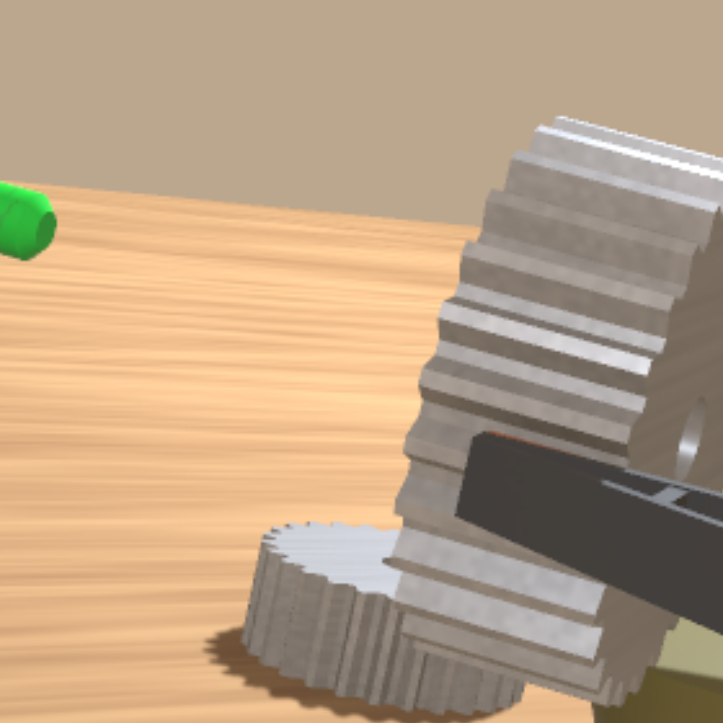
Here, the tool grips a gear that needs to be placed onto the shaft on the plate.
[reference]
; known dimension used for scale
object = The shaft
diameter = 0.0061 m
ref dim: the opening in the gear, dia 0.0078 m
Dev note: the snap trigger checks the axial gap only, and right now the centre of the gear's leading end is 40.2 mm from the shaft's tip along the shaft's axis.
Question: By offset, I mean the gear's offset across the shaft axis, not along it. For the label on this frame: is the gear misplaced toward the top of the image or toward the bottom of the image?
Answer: Bottom
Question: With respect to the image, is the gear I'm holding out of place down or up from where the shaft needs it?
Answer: down
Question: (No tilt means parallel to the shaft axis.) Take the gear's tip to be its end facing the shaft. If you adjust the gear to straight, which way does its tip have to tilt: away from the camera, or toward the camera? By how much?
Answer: Away from the camera, 2 degrees
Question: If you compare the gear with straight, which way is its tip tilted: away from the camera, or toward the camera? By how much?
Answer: Toward the camera, 2 degrees
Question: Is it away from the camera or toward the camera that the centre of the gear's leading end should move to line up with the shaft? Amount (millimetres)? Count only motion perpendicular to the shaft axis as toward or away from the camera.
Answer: 9.4 mm toward
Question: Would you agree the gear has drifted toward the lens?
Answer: No
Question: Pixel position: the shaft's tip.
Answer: (46,230)
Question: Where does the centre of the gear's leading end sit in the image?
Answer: (499,385)
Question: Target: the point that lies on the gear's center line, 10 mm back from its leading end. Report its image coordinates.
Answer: (607,416)
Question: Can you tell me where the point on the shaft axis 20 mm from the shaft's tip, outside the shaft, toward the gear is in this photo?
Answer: (254,289)
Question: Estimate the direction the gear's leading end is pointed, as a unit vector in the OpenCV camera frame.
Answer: [-0.95, -0.27, 0.18]
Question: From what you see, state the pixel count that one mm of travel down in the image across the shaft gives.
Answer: 11.6
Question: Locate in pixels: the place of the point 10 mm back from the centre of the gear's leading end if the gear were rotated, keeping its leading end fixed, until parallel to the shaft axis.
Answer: (606,416)
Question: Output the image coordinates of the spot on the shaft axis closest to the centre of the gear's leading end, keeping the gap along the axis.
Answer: (473,351)
